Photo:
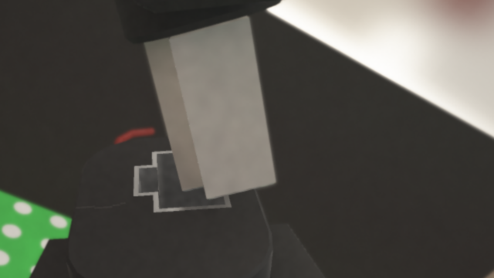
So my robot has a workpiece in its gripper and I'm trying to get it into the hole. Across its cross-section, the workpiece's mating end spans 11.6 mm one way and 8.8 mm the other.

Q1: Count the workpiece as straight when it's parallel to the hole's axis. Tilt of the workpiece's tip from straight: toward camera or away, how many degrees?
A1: Toward, 10°
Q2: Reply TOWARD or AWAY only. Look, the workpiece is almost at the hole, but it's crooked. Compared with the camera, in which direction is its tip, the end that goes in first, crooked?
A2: TOWARD
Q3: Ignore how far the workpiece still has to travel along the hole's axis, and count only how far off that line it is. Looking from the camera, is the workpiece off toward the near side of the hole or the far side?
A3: Near side
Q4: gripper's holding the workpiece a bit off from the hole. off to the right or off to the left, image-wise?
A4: to the right
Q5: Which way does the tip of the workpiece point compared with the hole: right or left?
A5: Right
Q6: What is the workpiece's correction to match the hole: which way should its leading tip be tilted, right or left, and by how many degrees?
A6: Left, 12 degrees
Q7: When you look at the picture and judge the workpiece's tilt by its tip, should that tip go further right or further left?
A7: The tip should go further left.
